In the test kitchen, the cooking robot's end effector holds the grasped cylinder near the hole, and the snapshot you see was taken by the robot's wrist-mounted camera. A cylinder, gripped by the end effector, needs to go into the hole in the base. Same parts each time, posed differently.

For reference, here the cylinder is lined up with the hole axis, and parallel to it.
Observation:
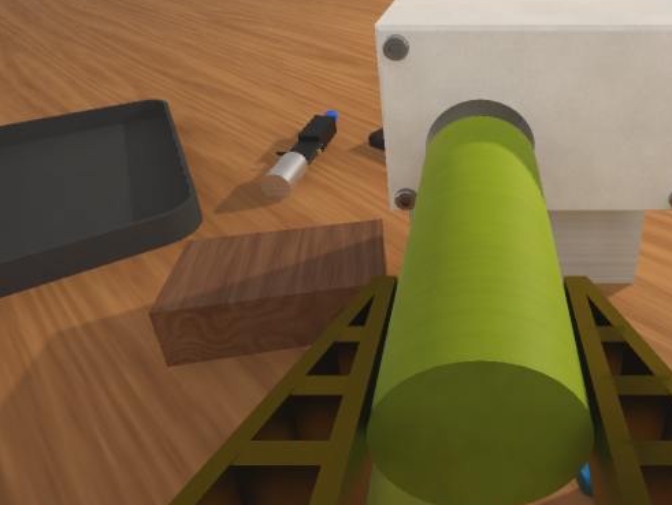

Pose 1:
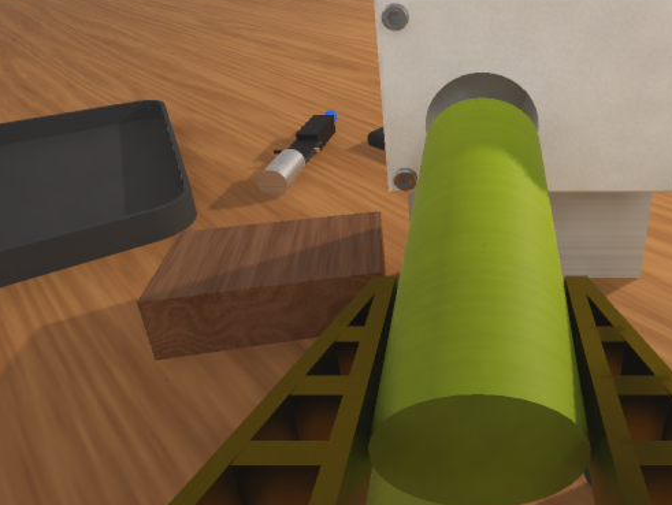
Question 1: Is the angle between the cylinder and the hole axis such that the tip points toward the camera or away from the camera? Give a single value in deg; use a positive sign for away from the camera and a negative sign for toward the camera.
-9
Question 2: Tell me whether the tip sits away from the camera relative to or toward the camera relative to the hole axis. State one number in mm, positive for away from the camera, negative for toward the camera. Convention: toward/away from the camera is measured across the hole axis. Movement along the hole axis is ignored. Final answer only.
2.4
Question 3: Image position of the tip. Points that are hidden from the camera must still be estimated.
x=482, y=148
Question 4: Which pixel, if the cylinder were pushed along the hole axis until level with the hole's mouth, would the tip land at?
x=482, y=134

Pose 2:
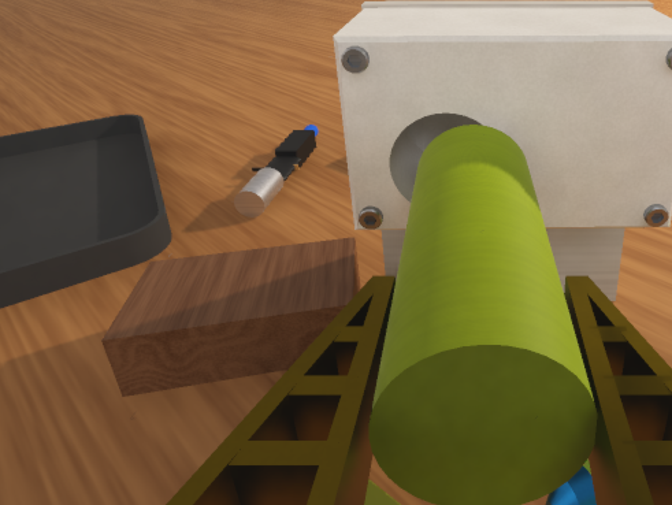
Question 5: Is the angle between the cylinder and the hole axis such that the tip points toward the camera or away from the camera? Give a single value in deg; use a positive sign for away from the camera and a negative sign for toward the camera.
2
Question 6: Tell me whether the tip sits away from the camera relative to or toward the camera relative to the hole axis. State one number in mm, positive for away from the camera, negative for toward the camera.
1.1
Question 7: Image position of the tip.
x=473, y=176
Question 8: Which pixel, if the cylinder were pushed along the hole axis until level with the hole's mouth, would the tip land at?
x=473, y=170

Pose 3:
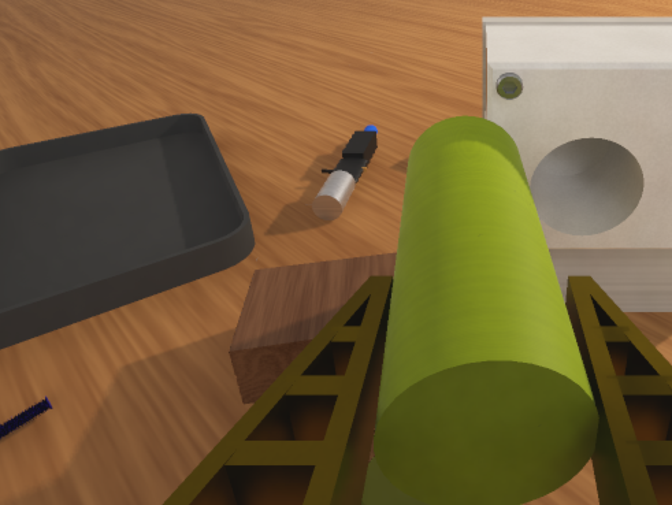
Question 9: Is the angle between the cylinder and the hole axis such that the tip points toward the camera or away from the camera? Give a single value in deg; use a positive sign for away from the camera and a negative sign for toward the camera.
-1
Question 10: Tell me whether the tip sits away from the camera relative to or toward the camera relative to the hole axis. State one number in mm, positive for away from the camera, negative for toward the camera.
-13.3
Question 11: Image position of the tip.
x=464, y=167
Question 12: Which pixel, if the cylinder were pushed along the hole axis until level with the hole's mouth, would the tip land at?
x=464, y=165
